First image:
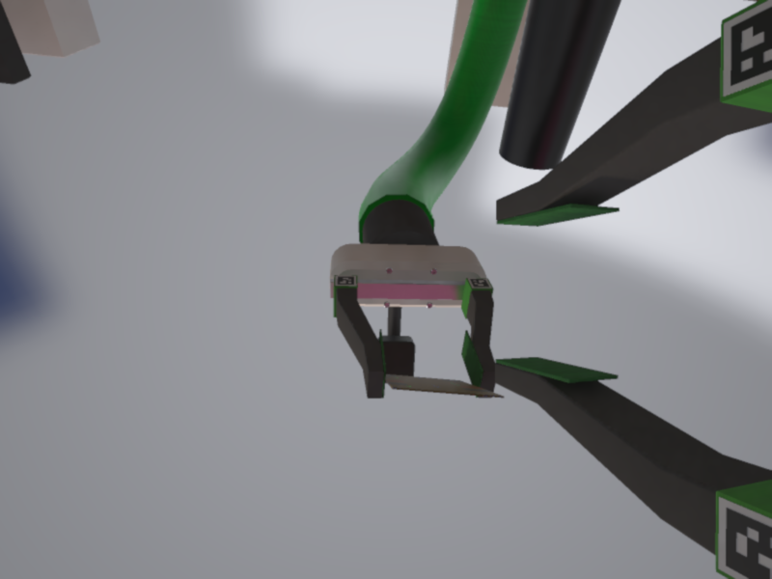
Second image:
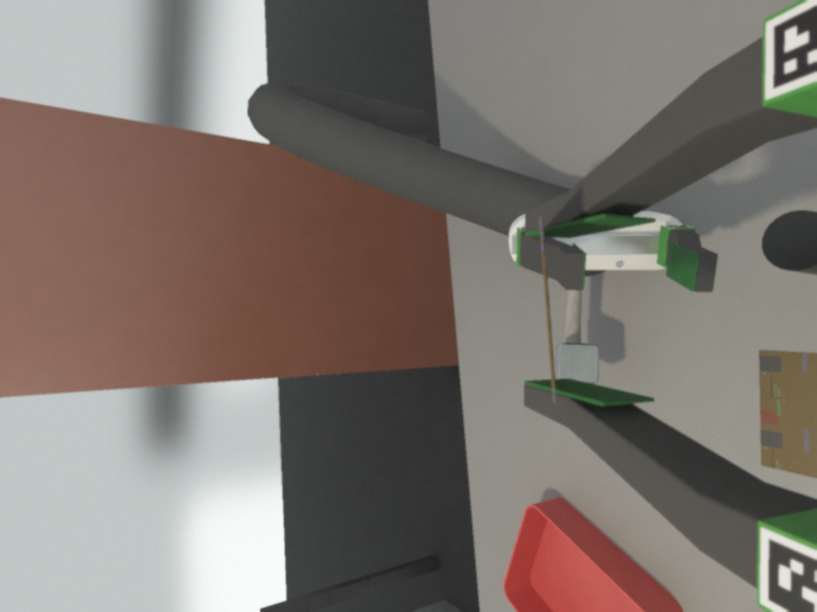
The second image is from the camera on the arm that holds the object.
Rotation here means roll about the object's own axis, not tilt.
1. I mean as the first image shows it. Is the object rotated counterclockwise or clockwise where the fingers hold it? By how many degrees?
clockwise, 5 degrees

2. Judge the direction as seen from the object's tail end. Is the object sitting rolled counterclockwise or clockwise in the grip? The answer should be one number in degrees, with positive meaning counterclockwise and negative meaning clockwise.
5
